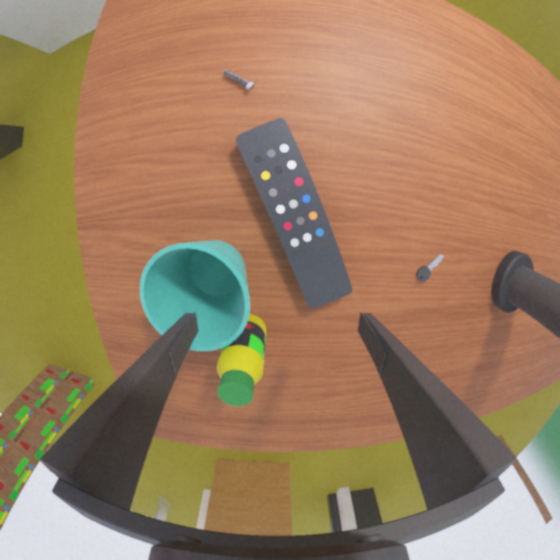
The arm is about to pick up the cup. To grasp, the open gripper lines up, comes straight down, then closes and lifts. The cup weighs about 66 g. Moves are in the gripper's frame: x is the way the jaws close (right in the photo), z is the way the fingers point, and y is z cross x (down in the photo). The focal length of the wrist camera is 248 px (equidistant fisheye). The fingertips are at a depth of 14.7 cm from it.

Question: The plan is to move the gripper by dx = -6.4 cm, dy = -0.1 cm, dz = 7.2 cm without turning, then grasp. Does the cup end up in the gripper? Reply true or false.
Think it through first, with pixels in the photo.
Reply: Open fingertips: [157, 280] and [262, 281]
Their height above the table: 3.2 cm
Way in: clear.
The fingers overlap it by 4.6 cm from their tips.
Width at the pads: 8.4 cm
Once gripped, the pads press on it about 10° from head-on.
Weight: about 66 g
Center of mass: [206, 282], 0.1 cm horizontally from the middle of where it's gripped
The pads can hold that.
Answer: true
